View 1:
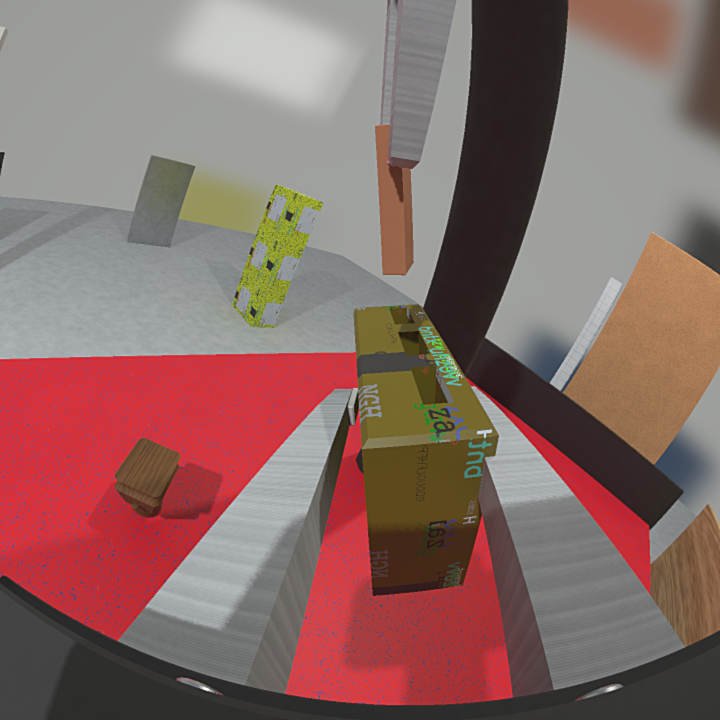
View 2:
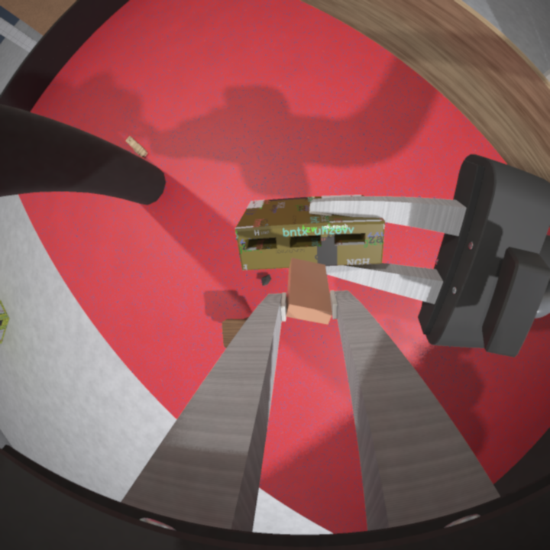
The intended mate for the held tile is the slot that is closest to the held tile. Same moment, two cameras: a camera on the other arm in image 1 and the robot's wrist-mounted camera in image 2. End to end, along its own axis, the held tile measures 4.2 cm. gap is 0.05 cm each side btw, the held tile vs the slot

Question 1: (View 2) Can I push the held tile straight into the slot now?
No. Turn the held tile 17° counterclockwise, as seen from its rear end. Shift the held tile 0.0040 m to the near side. Then slide it straight in.
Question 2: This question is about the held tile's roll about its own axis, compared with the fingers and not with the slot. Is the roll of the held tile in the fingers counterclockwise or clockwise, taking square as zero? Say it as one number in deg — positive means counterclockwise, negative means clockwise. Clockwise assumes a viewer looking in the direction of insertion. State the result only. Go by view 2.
-17
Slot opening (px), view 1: (413, 342)
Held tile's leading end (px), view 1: (399, 268)
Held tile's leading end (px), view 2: (307, 266)
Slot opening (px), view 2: (305, 241)
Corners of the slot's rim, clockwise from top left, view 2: (288, 236), (321, 234), (321, 246), (289, 247)
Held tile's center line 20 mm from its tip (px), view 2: (308, 286)
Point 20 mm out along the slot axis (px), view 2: (306, 255)
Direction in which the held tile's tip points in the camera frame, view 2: [0.08, -0.51, 0.86]
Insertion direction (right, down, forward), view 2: [0.08, -0.51, 0.86]
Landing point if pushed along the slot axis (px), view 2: (306, 247)
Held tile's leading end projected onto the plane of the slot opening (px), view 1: (400, 343)
